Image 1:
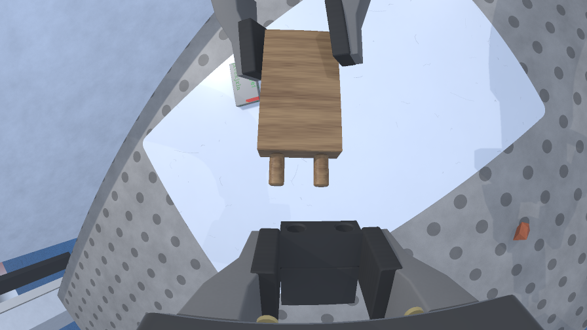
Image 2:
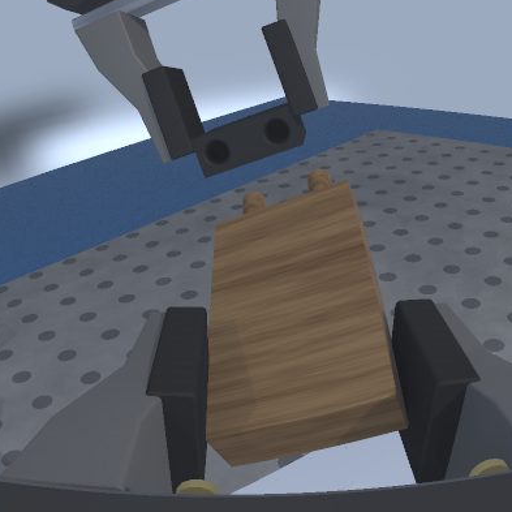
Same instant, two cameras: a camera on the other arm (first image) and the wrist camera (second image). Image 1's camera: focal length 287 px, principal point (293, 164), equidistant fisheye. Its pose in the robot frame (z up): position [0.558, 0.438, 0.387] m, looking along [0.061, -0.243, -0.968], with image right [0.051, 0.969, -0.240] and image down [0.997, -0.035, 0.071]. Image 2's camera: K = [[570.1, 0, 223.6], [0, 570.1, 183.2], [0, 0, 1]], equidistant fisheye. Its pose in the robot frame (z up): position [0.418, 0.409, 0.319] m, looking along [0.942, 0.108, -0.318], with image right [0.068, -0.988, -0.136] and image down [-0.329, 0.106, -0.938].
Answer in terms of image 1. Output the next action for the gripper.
Tilt the gripped piece's rear end 25° toward the camera, pivoting on its tip. Move the gripped piece 9.7 mm right and 15.3 mm toward the camera. Then push it straight in.
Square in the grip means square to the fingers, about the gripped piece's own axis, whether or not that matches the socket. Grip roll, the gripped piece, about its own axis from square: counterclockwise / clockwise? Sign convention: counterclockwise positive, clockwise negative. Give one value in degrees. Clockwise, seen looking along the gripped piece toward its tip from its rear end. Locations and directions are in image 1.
22
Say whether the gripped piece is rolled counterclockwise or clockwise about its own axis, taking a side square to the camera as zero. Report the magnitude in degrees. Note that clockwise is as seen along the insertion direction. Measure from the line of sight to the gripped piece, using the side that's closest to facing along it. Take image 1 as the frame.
Counterclockwise, 2°
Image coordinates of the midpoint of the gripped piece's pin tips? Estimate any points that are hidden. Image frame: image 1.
(298, 185)
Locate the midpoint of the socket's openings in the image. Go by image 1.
(320, 227)
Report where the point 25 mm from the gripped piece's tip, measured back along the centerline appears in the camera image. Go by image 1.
(299, 133)
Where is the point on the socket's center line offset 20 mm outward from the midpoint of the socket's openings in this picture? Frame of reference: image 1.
(321, 181)
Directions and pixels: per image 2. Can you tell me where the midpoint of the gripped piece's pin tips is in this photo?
(286, 189)
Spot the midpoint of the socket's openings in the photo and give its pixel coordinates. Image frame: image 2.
(246, 142)
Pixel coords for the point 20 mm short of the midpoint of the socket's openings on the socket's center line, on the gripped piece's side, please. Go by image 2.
(236, 151)
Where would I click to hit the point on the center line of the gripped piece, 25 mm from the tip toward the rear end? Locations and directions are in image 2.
(291, 245)
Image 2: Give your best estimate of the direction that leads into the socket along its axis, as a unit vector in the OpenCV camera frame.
[0.17, -0.20, 0.96]
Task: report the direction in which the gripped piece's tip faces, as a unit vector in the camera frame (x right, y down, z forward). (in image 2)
[0.03, -0.57, 0.82]
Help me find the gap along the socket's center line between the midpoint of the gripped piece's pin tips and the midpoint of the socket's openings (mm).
13.3 mm
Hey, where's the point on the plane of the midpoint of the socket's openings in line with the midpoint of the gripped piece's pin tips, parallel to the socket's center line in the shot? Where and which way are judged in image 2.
(289, 180)
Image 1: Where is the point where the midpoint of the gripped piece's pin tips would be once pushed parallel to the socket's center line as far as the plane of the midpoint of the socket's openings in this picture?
(298, 213)
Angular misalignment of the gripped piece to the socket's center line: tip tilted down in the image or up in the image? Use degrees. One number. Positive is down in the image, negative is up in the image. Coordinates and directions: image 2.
-24
